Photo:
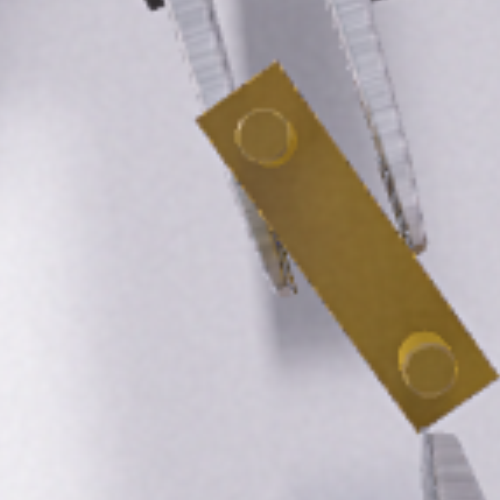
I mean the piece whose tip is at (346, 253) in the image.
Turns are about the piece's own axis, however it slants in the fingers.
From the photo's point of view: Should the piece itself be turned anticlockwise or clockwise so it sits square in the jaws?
clockwise

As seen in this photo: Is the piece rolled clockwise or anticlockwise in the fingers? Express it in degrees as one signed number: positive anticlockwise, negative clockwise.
17.5

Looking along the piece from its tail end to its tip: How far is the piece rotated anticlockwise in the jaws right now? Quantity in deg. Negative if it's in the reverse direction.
-17.5
